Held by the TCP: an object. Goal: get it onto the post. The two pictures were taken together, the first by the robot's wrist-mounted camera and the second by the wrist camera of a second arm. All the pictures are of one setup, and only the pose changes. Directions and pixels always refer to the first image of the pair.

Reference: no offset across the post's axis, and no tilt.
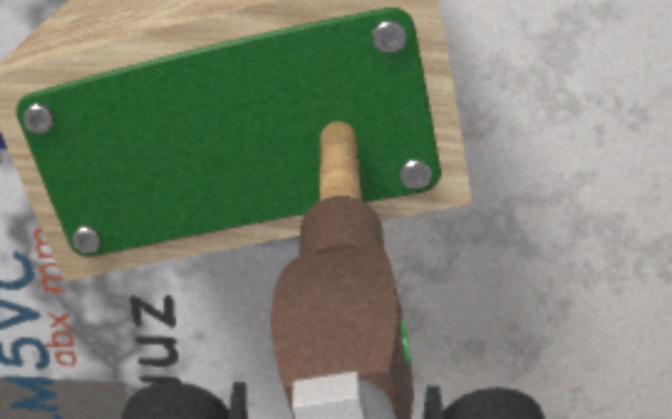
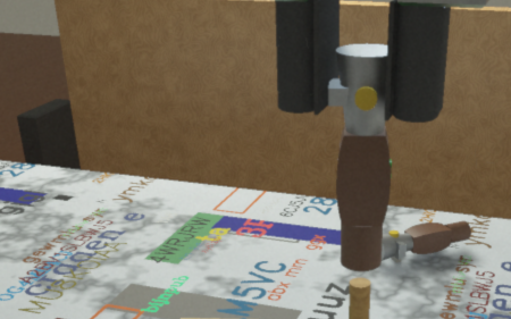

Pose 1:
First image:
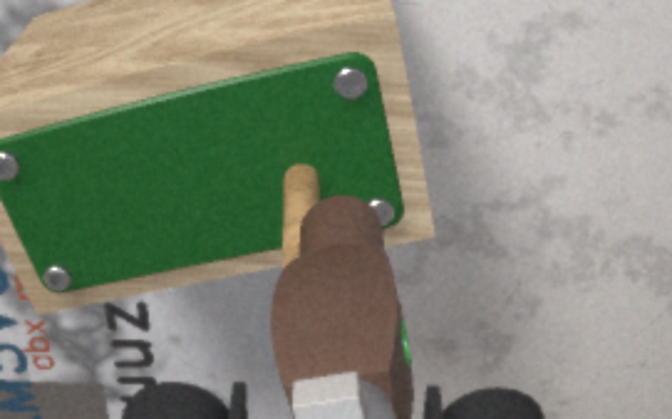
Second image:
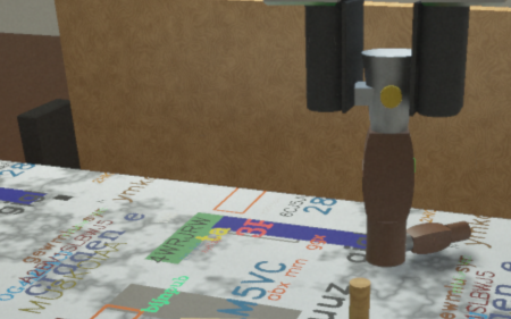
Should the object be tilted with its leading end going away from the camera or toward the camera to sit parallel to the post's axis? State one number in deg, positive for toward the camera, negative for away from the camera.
3.7

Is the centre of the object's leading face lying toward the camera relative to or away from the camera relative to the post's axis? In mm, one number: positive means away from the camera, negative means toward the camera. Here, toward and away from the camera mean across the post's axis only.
-10.4
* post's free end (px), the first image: (302, 269)
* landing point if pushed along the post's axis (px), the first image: (340, 217)
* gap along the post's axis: 4.3 mm

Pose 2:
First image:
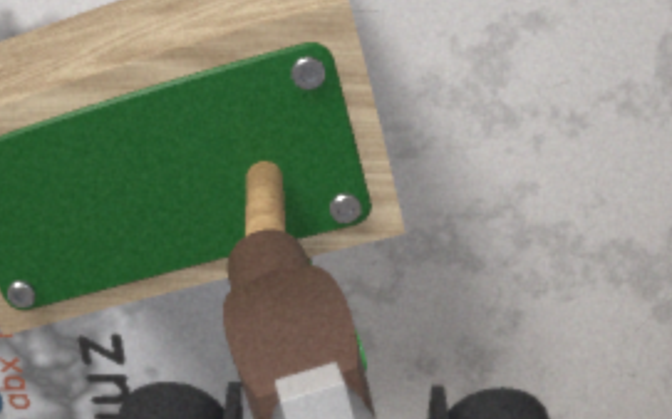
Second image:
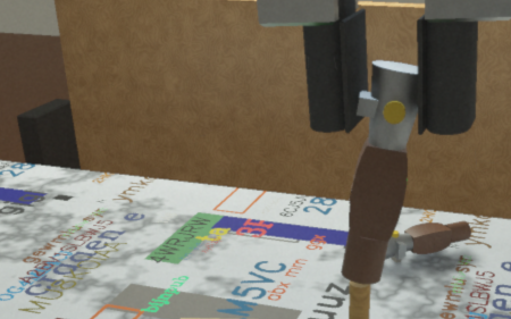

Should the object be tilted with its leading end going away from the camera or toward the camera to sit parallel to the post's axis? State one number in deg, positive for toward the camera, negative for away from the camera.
6.4

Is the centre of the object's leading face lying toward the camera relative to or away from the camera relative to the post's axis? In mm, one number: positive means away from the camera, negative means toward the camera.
0.1
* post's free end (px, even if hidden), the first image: (266, 257)
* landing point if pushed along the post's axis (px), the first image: (267, 258)
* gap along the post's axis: 2.5 mm
